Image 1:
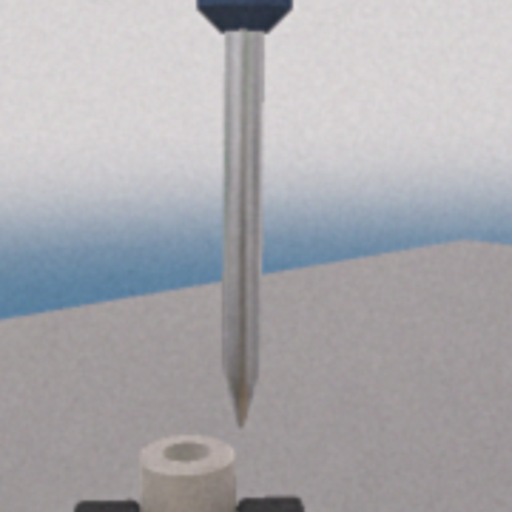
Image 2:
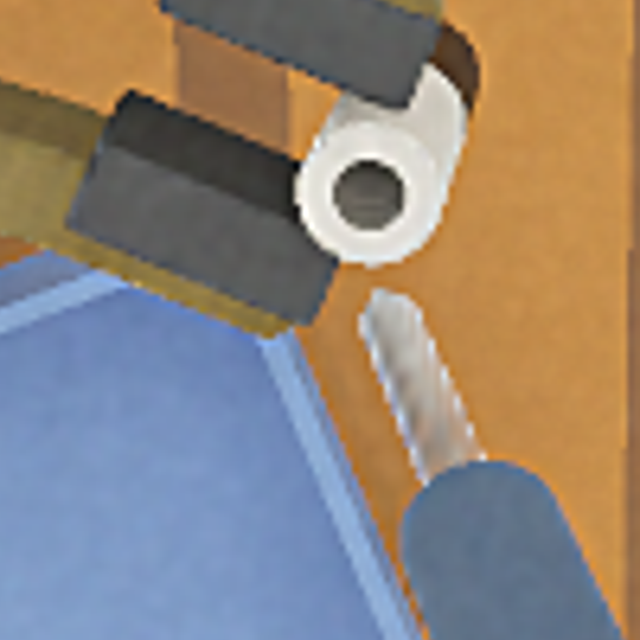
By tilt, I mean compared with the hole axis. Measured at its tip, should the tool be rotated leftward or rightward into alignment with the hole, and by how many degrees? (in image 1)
Rightward, 2°
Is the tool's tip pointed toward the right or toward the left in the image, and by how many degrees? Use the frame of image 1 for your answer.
Toward the left, 2°
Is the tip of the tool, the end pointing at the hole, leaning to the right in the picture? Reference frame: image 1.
No
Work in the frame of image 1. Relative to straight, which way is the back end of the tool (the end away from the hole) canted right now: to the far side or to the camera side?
Far side
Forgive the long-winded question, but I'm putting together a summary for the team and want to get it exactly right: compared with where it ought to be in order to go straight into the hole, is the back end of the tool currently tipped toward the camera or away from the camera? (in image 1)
Away
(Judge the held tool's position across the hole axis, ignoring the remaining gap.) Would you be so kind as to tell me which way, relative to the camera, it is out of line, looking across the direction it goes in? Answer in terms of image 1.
Away from the camera
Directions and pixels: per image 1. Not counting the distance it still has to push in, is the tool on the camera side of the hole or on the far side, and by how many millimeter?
On the far side, 2.8 mm.
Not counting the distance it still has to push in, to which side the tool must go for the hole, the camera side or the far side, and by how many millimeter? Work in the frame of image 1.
To the camera side, 2.8 mm.
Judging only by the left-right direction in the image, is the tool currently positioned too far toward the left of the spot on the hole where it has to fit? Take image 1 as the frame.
No
